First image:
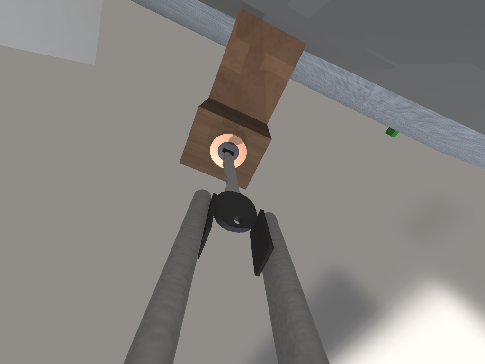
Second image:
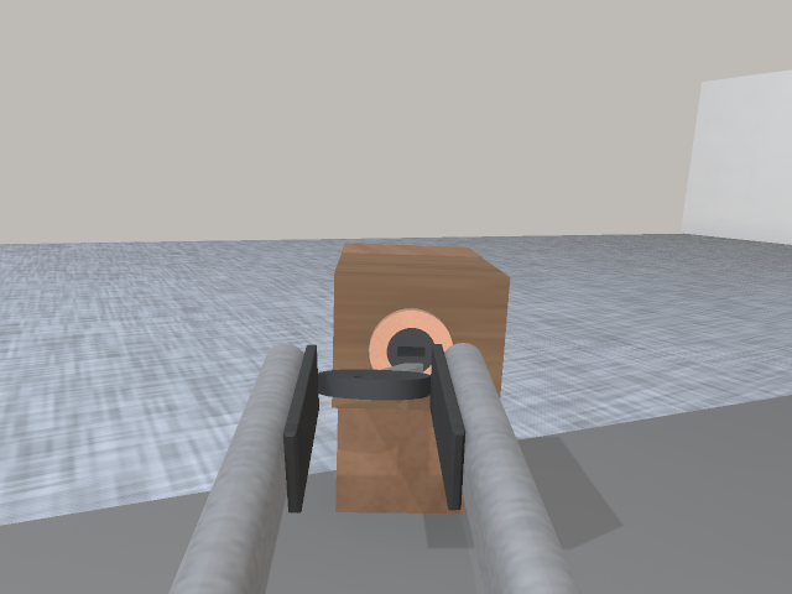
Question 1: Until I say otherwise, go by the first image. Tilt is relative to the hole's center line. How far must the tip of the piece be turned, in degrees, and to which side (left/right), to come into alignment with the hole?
14.2 degrees, right
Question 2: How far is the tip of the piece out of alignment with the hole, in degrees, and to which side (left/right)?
14.2 degrees, left
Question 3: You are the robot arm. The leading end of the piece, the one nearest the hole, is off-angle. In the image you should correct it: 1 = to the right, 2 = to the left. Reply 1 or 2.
1
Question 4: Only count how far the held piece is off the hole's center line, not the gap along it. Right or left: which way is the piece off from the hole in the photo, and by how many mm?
Left, 1 mm
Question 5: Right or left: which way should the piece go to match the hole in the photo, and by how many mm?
Right, 1 mm
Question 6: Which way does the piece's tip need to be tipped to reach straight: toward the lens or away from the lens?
Away from the lens, by 16.9°.
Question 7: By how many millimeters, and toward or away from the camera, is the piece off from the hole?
2 mm toward the camera.
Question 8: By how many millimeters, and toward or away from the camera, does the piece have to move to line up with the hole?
2 mm away from the camera.
